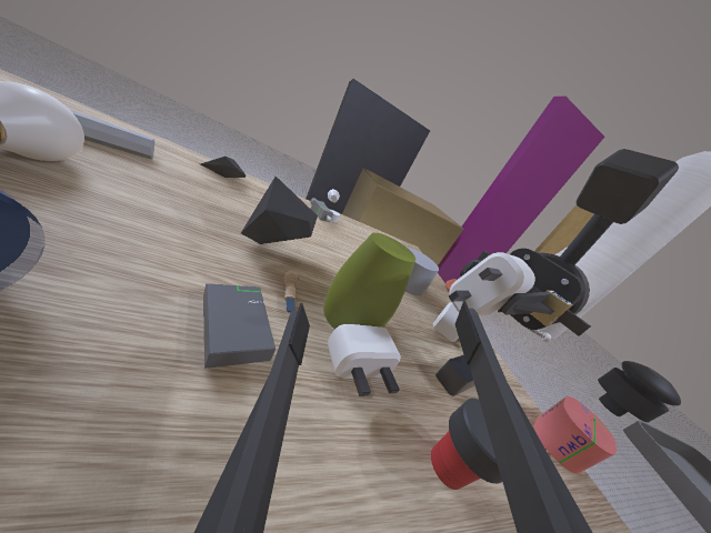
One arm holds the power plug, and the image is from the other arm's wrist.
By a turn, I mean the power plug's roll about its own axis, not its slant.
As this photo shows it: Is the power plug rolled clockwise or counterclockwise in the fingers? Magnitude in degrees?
14.6 deg clockwise
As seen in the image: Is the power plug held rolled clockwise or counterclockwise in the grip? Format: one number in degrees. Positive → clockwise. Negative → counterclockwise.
+14.6
